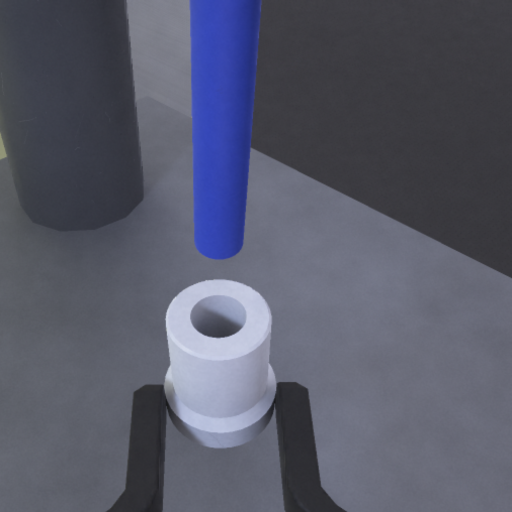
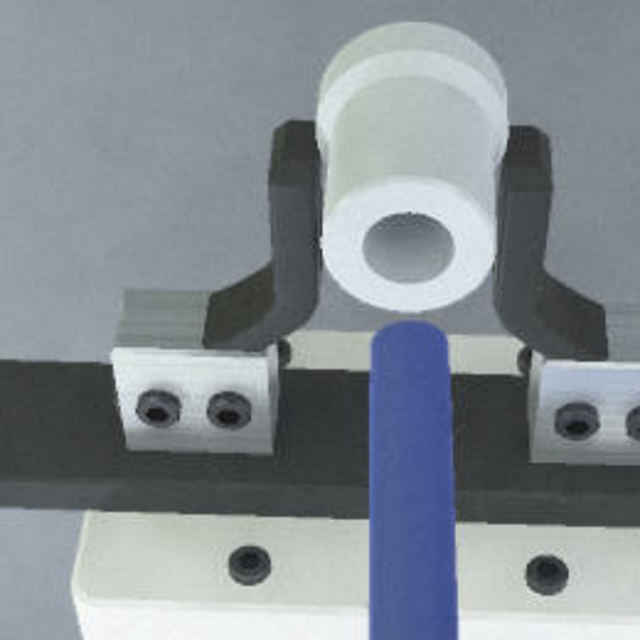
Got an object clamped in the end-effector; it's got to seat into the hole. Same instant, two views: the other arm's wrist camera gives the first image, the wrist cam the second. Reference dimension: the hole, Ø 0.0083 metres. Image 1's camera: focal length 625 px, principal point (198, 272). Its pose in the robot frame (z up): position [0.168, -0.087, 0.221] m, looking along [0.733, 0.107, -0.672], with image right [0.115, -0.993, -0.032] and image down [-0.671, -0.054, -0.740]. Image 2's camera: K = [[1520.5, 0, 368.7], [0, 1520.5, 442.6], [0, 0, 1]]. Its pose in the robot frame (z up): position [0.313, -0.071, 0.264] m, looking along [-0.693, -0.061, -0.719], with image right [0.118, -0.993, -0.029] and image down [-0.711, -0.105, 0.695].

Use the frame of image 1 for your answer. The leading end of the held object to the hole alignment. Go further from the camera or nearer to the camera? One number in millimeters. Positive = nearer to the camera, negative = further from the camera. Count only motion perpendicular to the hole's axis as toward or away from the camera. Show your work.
Image 1: tip at (218, 240), hole at (218, 315)
Image 2: tip at (409, 346), hole at (408, 249)
Let g be the gap along the axis, d the offset away from image 1's camera, and s the offset to the right in image 1
s ≈ 0.3 mm
In image 1 it looks 10.0 mm out along the axis: 0.65 g + 0.76 d = 10.0
In image 2 it looks 8.0 mm out along the axis: 0.64 g - 0.77 d = 8.0
Solving: g = 14.0 mm, d = 1.2 mm
Answer: 1.2
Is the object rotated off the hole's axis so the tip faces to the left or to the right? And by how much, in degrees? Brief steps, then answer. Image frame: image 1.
Tip at (218, 240)
30 mm back along its center line: (224, 34)
If it were straight, that would be at (214, 17)
The difference has a component of 10.0 px to the right
At about 10.32 px/mm, that's 10.0 / 10.32 = 1.0 mm
Its rear end leans asin(1.0 / 30) = 2° that way, so its tip points to the left
Answer: 2° left
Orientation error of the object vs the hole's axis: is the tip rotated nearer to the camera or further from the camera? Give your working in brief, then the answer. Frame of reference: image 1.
If it were straight, the object would be seen about 47° from end-on
It's seen about 41° from end-on
Its rear end leans 47 - 41 = 6° nearer to the camera, so its tip points further from the camera
Answer: further
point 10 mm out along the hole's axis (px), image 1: (217, 268)
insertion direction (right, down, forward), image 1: [0.04, 0.70, 0.71]
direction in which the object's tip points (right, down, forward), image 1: [0.01, 0.62, 0.79]
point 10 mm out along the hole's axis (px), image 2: (406, 325)
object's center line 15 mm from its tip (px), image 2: (411, 497)
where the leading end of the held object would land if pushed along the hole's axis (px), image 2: (412, 238)
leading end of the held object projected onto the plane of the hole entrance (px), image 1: (220, 309)
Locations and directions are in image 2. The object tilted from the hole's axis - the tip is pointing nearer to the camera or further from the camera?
nearer
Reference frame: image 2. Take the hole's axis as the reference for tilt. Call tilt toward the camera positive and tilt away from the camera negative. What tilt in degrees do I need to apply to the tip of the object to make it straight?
-7°
